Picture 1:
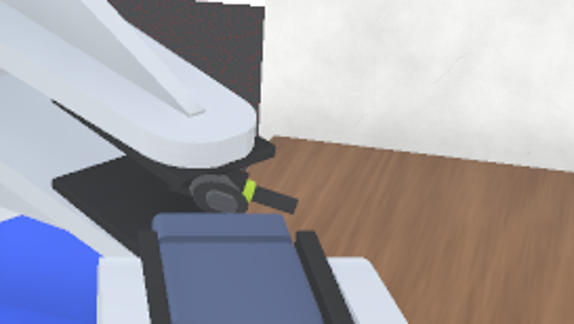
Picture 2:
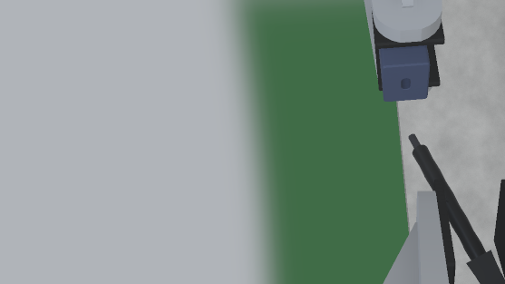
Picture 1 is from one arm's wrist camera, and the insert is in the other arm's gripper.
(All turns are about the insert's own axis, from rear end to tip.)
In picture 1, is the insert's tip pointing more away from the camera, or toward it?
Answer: Toward
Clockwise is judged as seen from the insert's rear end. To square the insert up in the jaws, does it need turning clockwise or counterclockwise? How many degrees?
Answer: 15.6° clockwise
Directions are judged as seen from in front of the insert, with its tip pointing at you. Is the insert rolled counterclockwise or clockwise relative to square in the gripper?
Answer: Clockwise
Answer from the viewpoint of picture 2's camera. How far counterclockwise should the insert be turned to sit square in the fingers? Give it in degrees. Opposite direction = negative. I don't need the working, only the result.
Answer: -15.6
